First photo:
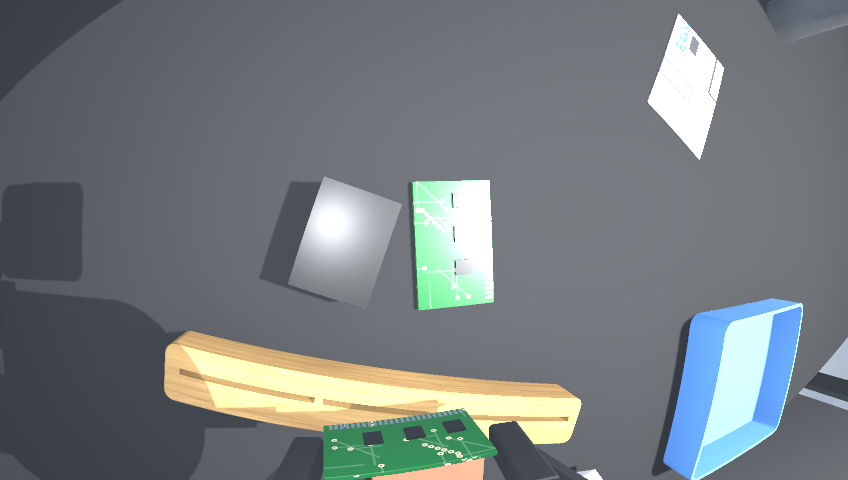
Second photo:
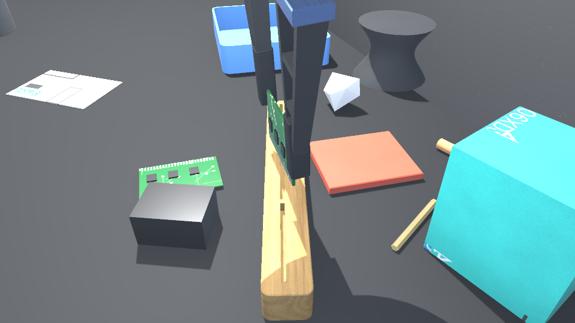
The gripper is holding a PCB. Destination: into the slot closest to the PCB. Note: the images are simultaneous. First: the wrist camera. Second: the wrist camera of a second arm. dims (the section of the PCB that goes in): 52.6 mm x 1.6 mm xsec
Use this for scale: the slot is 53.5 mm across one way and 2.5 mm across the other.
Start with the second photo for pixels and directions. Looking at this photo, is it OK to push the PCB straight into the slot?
Not yet. Turn the PCB 15 deg clockwise, as seen from its back end. Then guide it straight in.
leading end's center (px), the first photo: (395, 420)
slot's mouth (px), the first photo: (391, 410)
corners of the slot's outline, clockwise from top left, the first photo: (323, 398), (456, 413), (455, 419), (322, 404)
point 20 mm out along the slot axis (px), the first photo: (400, 436)
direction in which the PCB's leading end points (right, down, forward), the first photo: [-0.23, -0.03, 0.97]
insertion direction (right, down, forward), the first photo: [-0.23, -0.04, 0.97]
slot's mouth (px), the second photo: (281, 170)
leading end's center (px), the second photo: (281, 159)
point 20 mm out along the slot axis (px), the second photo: (281, 143)
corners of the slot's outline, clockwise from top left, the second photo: (279, 145), (283, 145), (284, 199), (280, 199)
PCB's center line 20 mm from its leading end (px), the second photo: (280, 131)
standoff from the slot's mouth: 8.6 mm
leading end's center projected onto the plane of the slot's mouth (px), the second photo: (281, 170)
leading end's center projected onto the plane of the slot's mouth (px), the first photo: (391, 409)
